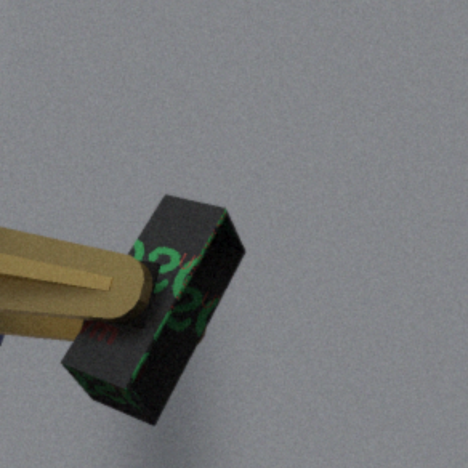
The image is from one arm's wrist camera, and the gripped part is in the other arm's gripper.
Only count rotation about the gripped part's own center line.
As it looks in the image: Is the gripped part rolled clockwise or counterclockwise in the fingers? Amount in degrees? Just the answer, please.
17 degrees clockwise
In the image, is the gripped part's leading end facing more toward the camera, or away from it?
toward
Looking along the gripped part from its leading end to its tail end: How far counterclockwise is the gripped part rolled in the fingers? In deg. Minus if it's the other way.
-17
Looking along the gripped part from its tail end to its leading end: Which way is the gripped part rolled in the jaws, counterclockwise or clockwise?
counterclockwise
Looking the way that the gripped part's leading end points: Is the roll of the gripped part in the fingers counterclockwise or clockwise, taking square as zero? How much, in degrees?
17 degrees counterclockwise
